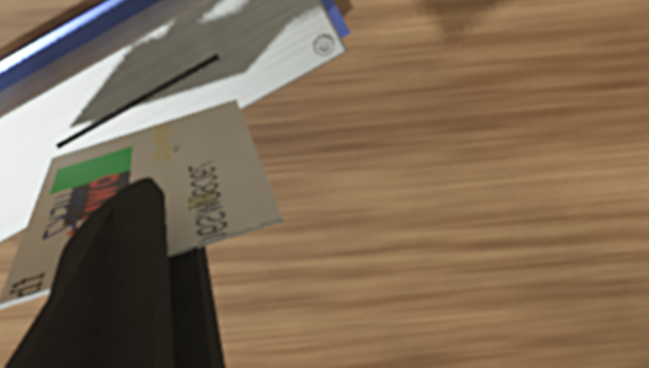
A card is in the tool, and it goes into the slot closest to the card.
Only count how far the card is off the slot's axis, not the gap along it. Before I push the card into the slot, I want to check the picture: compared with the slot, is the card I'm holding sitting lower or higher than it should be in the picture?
lower
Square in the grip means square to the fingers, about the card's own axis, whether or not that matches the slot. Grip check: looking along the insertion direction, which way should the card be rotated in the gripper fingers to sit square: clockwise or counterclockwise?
Counterclockwise
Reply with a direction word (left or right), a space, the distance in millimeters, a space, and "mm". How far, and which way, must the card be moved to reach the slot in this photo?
left 2.3 mm
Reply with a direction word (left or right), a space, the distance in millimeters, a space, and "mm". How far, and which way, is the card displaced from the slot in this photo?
right 2.3 mm
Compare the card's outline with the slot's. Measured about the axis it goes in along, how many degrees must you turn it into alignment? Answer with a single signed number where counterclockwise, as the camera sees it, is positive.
+11.8 degrees
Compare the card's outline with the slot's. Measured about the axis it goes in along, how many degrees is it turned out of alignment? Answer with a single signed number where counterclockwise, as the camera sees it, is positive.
-11.8 degrees
